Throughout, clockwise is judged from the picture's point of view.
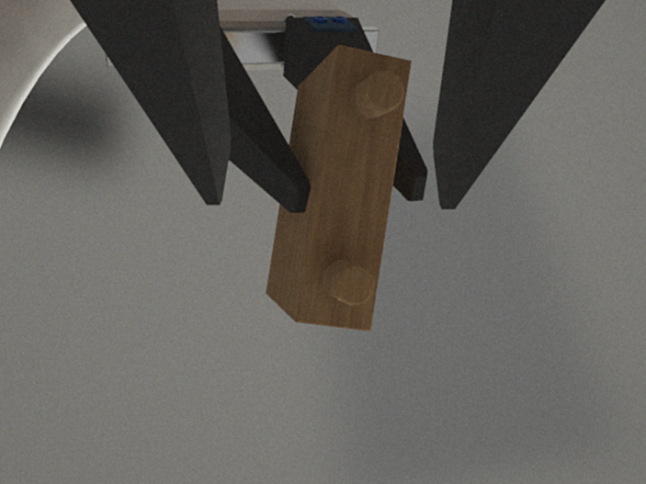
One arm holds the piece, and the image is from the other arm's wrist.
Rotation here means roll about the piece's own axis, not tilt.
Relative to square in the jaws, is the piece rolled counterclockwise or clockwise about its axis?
clockwise
